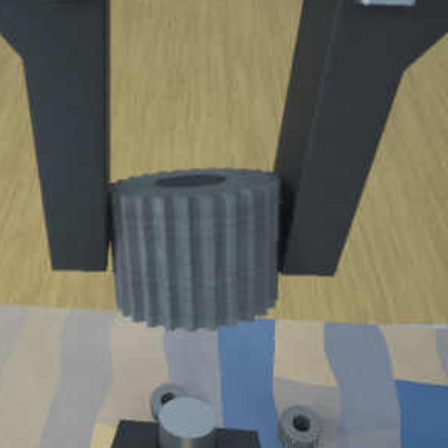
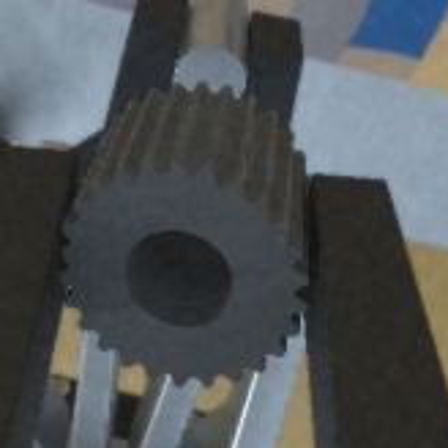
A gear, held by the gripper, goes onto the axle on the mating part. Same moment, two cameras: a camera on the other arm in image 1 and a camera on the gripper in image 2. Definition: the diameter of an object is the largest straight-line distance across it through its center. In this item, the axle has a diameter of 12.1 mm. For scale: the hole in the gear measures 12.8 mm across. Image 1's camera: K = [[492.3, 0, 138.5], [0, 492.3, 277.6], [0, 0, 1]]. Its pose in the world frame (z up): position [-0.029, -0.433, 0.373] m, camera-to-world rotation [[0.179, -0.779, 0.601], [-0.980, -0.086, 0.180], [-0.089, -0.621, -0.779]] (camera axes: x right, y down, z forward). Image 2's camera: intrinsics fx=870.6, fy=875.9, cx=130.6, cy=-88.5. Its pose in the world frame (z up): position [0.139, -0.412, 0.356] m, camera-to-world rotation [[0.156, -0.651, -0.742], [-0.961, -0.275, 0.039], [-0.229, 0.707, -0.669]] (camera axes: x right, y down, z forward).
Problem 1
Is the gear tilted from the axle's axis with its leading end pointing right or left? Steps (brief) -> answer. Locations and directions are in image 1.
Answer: Leading end at [195, 296]
20 mm back along its center line: [190, 189]
If it were straight, that would be at [200, 192]
The difference has a component of 10.1 px left
At about 5.89 px/mm, that's 10.1 / 5.89 = 1.7 mm
Its tail end leans asin(1.7 / 20) = 5° that way, so its leading end points right
So: Right

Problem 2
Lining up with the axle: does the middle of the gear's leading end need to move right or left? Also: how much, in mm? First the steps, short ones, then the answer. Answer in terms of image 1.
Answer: Leading end at [195, 296], axle at [187, 416]
Gap along the axis ≈ 28.1 mm
Pushed straight on, it lands at [189, 411]
Its miss has a component of 1.1 px right
Scale that way ≈ 4.76 px/mm
Offset = 1.1 / 4.76 = 0.2 mm
So: Left, 0.2 mm

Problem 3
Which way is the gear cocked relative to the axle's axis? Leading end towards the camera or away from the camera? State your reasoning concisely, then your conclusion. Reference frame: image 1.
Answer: If it were straight, the gear would be seen about 61° from end-on
It's seen about 68° from end-on
Its tail end leans 68 - 61 = 7° away from the camera, so its leading end points towards the camera
So: Towards

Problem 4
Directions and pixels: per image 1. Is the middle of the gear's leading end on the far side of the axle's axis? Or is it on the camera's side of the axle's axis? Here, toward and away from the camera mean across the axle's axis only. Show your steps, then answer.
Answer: Image 1: leading end at [195, 296], axle at [187, 416]
Image 2: leading end at [202, 179], axle at [210, 78]
Let g be the gap along the axis, d the offset away from image 1's camera, and s the offset to the right in image 1
s ≈ 0.2 mm
In image 1 it looks 21.7 mm out along the axis: 0.73 g + 0.68 d = 21.7
In image 2 it looks 13.9 mm out along the axis: 0.54 g - 0.84 d + 0.09 s = 13.9
Solving: g = 28.2 mm, d = 1.6 mm
So: Far side
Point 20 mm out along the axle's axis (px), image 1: [192, 337]
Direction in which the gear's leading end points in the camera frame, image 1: [0.08, 0.94, 0.34]
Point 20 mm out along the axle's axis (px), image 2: [202, 151]
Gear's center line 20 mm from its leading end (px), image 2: [180, 270]
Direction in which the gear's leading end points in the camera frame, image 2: [0.21, -0.24, 0.95]
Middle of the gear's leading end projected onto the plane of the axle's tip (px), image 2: [213, 70]

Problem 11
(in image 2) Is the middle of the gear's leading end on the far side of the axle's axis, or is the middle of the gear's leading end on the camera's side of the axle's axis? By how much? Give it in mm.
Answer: Camera's side, 1.5 mm

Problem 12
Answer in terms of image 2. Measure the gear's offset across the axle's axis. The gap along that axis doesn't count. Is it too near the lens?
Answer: Yes

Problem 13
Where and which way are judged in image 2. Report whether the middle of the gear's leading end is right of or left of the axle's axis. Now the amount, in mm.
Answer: Right, 0.4 mm
